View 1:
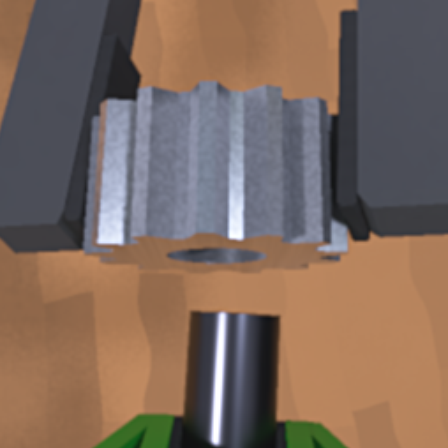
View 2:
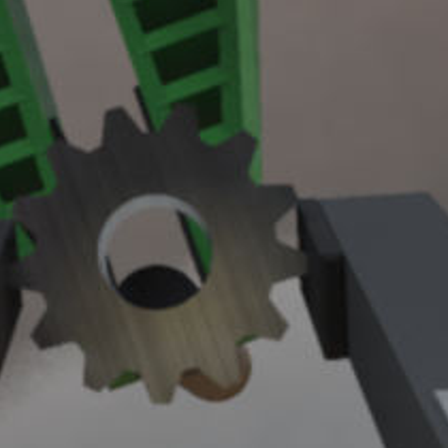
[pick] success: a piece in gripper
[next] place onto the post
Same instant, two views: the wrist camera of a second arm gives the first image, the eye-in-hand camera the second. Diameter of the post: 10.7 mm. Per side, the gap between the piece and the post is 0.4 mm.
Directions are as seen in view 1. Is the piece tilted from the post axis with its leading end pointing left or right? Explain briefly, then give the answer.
Leading end at (216, 256)
10 mm back along its center line: (218, 170)
If it were straight, that would be at (221, 168)
The difference has a component of 3.7 px left
At about 8.47 px/mm, that's 3.7 / 8.47 = 0.4 mm
Its rear end leans asin(0.4 / 10) = 2° that way, so its leading end points right
Answer: right

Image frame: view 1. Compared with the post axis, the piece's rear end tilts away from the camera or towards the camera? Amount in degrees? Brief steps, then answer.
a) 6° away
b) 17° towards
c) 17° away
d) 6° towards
Leading end at (216, 256)
10 mm back along its center line: (218, 170)
If it were straight, that would be at (221, 168)
The difference has a component of 1.2 px away from the camera
At about 1.14 px/mm, that's 1.2 / 1.14 = 1.1 mm
Its rear end leans asin(1.1 / 10) = 6° that way, so its leading end points towards the camera
Answer: a

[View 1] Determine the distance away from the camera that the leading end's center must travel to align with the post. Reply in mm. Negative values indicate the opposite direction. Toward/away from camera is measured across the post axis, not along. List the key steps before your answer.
Leading end at (216, 256), post at (235, 313)
Gap along the axis ≈ 6.1 mm
Pushed straight on, it lands at (213, 312)
Its miss has a component of 0.6 px towards the camera
Scale that way ≈ 0.13 px/mm
Offset = 0.6 / 0.13 = 4.6 mm
Answer: 4.6
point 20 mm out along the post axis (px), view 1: (244, 143)
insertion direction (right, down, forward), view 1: [-0.05, 0.96, -0.29]
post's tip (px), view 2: (156, 311)
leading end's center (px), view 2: (158, 258)
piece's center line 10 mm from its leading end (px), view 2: (156, 255)
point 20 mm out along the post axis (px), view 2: (137, 293)
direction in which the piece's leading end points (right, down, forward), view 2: [0.09, 0.03, 1.00]
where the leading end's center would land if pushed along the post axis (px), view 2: (163, 265)
